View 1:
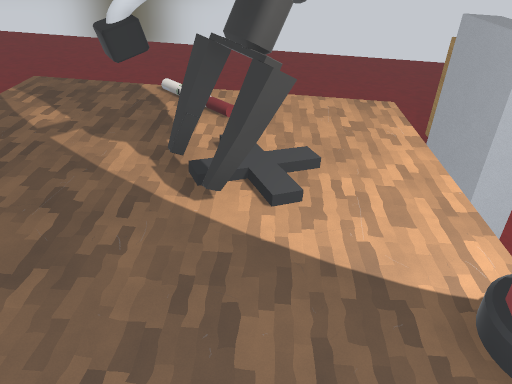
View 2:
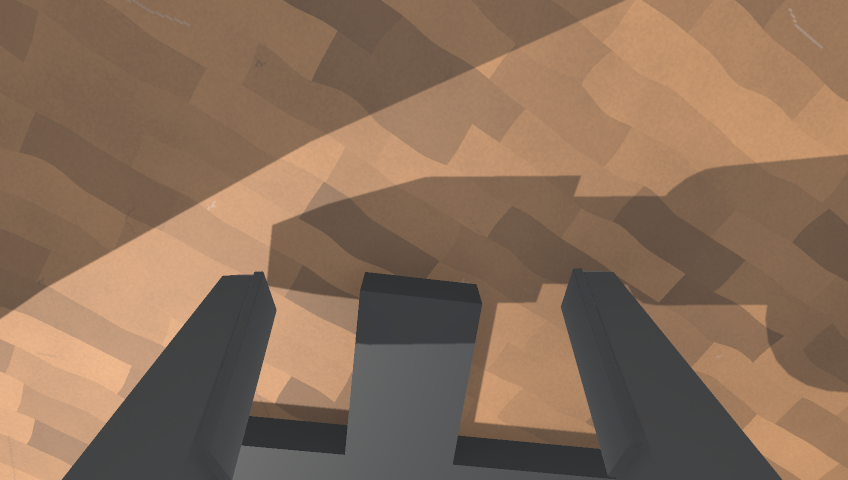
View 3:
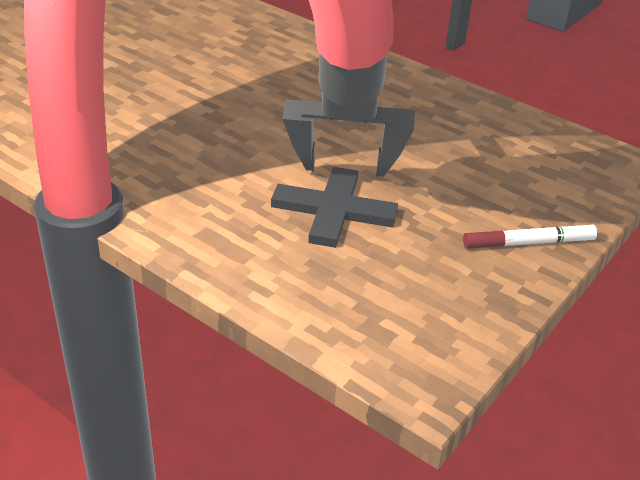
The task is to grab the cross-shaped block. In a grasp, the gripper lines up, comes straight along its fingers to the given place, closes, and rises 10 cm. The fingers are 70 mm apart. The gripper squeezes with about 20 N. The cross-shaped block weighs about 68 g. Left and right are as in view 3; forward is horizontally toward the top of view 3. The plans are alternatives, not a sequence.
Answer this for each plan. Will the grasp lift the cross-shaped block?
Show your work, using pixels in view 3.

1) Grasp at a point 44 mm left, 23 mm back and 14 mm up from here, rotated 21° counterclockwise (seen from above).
Open fingertips: [275, 172] and [337, 164]
Their height above the table: 24 mm
Way in: clear.
Between the pads: nothing. They close 11 mm short of it.
Answer: No.

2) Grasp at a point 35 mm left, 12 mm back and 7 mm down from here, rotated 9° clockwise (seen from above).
Open fingertips: [283, 173] and [344, 183]
Their height above the table: 3 mm
Way in: a finger hits the cross-shaped block at [344, 184].
Answer: No.
